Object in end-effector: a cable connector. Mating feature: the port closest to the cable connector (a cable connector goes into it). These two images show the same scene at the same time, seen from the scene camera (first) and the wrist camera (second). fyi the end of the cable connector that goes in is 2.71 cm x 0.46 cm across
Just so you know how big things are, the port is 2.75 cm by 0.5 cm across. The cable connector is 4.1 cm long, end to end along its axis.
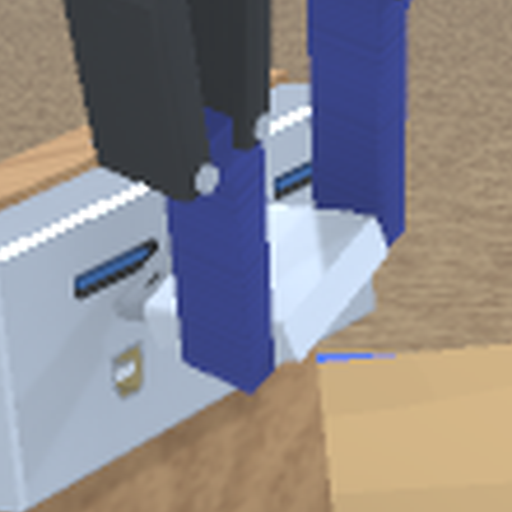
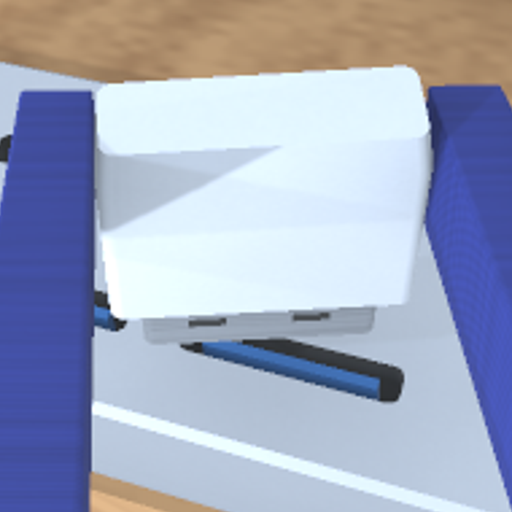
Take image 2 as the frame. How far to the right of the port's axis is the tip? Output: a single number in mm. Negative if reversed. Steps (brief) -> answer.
Tip at [257, 322], port at [289, 358]
Gap along the axis ≈ 5.8 mm
Pushed straight in, it lands at [260, 348]
Its miss has a component of 27.3 px to the left
Scale that way ≈ 8.3 px/mm
Offset = 27.3 / 8.3 = 3.3 mm
Final answer: -3.3
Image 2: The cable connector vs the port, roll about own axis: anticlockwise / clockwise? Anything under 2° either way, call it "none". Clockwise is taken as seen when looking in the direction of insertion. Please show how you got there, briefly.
Across its tip, its midline runs from [143, 328] to [372, 316]
Matched to the port, that would run from [149, 291] to [370, 355]
So it's rolled about 22° anticlockwise
Final answer: Anticlockwise
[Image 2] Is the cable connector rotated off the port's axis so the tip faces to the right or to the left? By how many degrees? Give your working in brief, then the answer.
Tip at [257, 322]
30 mm back along its center line: [259, 177]
If it were straight, that would be at [239, 170]
The difference has a component of 19.2 px to the right
At about 9.64 px/mm, that's 19.2 / 9.64 = 2.0 mm
Its tail end leans asin(2.0 / 30) = 4° that way, so its tip points to the left
Final answer: Left, 4°
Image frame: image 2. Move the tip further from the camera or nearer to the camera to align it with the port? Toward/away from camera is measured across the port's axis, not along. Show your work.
Image 2: tip at [257, 322], port at [289, 358]
Image 1: tip at [153, 267], port at [116, 269]
Let g be the gap along the axis, d the offset away from image 2's camera, and s the offset to the right in image 2
s ≈ -3.3 mm
In image 2 it looks 4.3 mm out along the axis: 0.5 g + 0.87 d + 0.02 s = 4.3
In image 1 it looks 6.8 mm out along the axis: 0.82 g + 0.38 d - 0.43 s = 6.8
Solving: g = 5.8 mm, d = 1.7 mm
Final answer: Nearer
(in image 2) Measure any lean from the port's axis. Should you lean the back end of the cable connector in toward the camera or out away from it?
away
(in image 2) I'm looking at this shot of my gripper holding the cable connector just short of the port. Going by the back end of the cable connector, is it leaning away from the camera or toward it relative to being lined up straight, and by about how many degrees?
Toward the camera, 2°
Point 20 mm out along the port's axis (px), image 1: [206, 277]
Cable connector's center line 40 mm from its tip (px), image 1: [330, 287]
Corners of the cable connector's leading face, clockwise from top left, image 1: [188, 214], [196, 233], [118, 322], [109, 302]
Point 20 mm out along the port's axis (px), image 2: [280, 265]
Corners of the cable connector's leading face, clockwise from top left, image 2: [142, 311], [369, 299], [375, 334], [144, 346]
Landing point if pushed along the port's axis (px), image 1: [128, 265]
